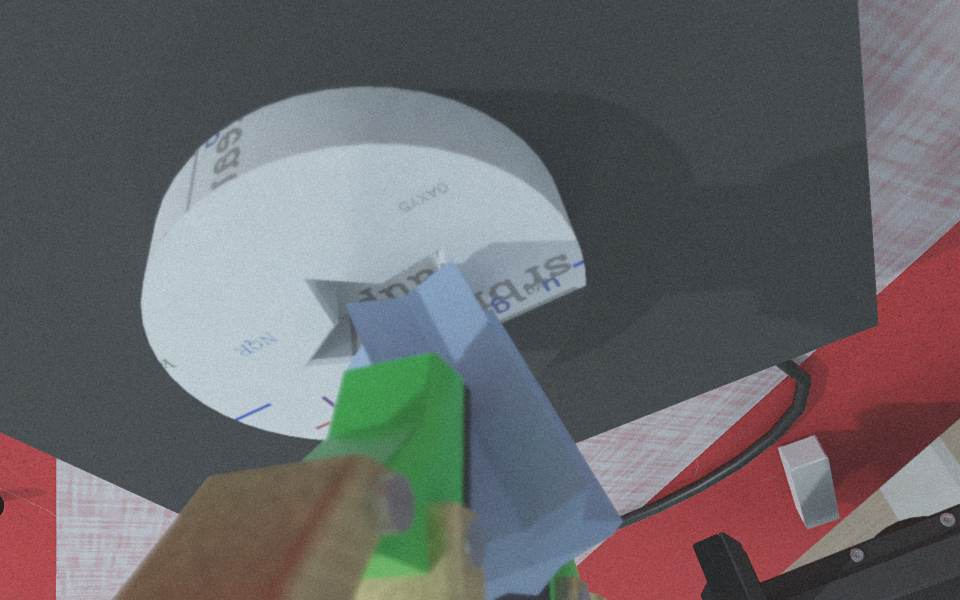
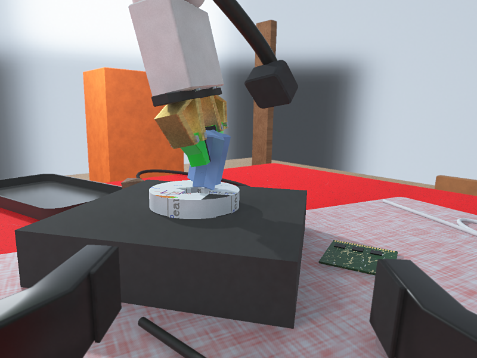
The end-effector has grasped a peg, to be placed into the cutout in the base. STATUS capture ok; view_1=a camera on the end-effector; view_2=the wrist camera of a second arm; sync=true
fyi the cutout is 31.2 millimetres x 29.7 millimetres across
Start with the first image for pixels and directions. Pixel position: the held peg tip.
x=411, y=323
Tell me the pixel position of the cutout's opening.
x=395, y=324
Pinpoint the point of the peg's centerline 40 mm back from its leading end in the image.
x=529, y=559
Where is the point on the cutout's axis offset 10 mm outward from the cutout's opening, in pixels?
x=401, y=373
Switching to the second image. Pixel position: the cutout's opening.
x=197, y=189
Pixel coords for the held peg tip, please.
x=203, y=184
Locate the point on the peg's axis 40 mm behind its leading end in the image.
x=213, y=134
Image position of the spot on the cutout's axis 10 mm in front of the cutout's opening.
x=197, y=176
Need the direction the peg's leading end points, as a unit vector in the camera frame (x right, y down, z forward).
[-0.22, 0.92, 0.33]
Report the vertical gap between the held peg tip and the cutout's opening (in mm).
4 mm
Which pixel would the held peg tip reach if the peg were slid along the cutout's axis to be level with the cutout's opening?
x=203, y=189
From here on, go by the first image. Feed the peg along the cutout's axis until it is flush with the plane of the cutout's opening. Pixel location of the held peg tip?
x=408, y=303
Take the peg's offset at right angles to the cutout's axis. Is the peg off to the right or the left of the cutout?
It's off to the right.
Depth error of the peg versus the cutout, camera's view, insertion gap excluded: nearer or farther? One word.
nearer
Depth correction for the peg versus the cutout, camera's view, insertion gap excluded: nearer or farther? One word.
farther
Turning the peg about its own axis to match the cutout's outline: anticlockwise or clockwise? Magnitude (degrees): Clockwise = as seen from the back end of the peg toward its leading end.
Anticlockwise, 1°
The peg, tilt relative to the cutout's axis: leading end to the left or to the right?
Left
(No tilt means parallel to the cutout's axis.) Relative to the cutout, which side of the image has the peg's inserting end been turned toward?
Left
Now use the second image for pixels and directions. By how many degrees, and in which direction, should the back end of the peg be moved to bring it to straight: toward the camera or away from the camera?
10°, away from the camera
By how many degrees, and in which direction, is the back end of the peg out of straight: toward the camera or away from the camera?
10°, toward the camera
